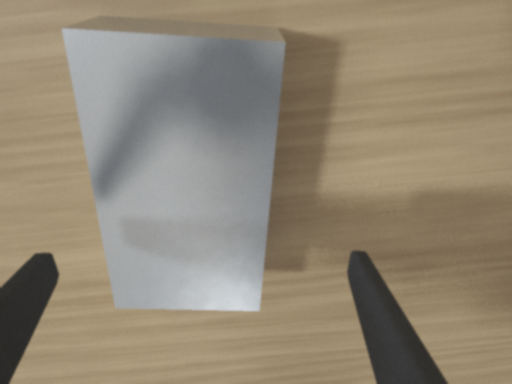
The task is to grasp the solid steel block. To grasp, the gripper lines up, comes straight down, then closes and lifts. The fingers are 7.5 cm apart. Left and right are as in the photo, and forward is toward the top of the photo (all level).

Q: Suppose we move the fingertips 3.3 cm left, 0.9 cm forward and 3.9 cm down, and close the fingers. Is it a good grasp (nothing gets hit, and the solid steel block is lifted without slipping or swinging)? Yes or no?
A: No
